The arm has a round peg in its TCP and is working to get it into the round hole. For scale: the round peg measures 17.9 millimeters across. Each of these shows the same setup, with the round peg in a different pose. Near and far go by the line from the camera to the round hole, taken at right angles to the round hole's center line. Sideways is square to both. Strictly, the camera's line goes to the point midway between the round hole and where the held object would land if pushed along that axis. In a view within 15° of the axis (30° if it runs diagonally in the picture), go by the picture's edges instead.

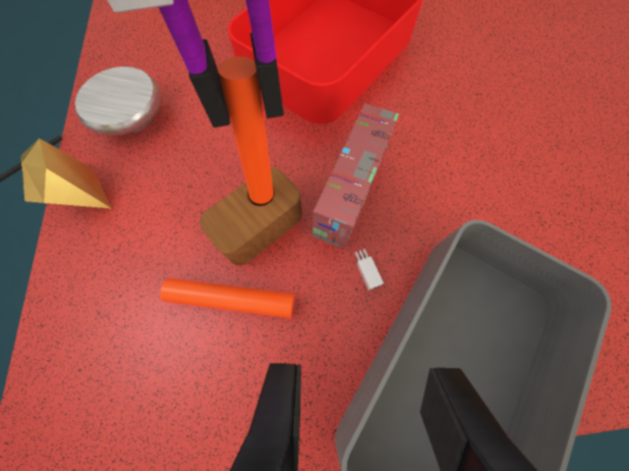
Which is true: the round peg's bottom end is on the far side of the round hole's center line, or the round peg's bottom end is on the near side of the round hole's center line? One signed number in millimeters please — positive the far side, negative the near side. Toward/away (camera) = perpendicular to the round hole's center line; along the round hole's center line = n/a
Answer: -2
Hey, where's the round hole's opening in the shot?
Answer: (260, 193)

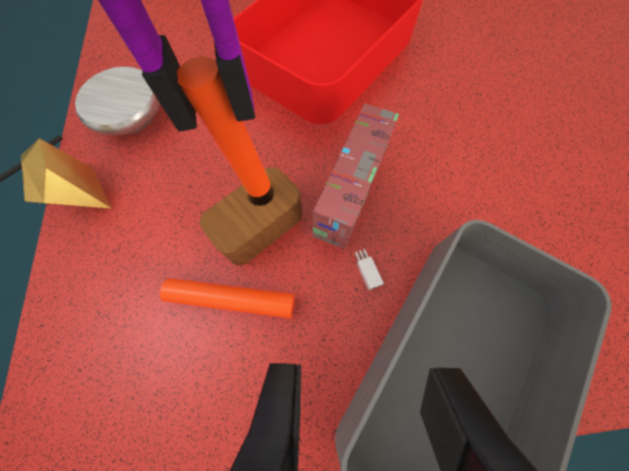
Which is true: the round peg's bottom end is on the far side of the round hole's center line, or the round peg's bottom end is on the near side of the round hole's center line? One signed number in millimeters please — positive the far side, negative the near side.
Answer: 0
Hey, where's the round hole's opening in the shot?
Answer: (260, 193)

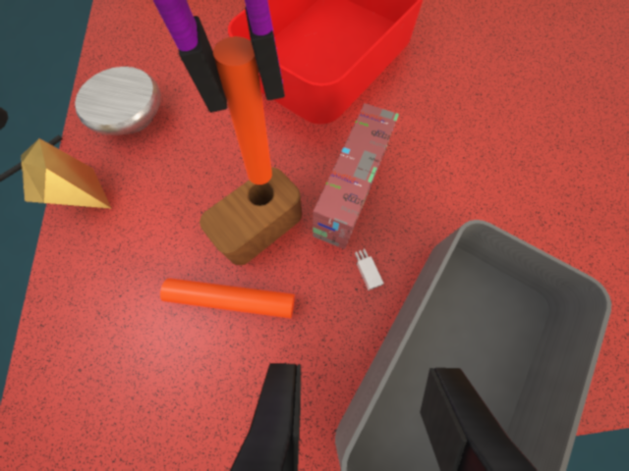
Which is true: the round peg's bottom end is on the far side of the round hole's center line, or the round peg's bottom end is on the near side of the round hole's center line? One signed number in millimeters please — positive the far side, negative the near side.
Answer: 9
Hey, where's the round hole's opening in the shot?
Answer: (260, 193)

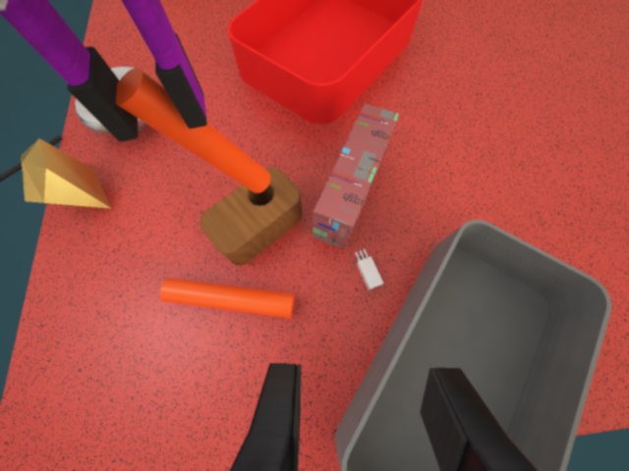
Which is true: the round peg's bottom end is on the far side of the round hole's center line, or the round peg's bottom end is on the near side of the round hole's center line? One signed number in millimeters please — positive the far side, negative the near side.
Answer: 0
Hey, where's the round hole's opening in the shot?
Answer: (260, 193)

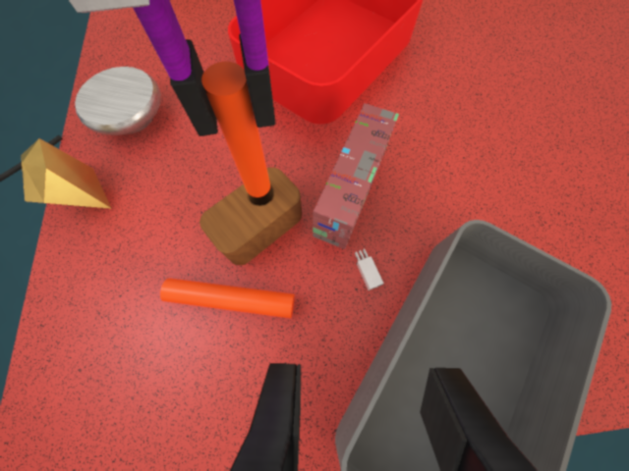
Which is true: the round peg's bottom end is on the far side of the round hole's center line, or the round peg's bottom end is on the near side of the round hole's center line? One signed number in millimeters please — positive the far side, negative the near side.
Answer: 0
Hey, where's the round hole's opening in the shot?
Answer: (260, 193)

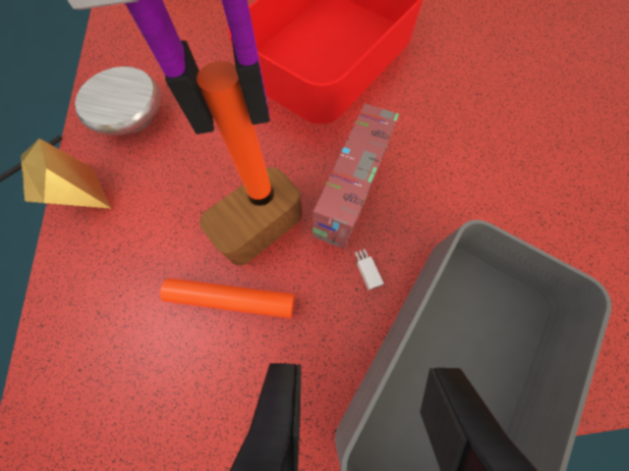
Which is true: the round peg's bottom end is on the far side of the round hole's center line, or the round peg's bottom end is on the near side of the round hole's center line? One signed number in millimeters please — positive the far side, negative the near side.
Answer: 0
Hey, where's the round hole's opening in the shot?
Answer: (260, 193)
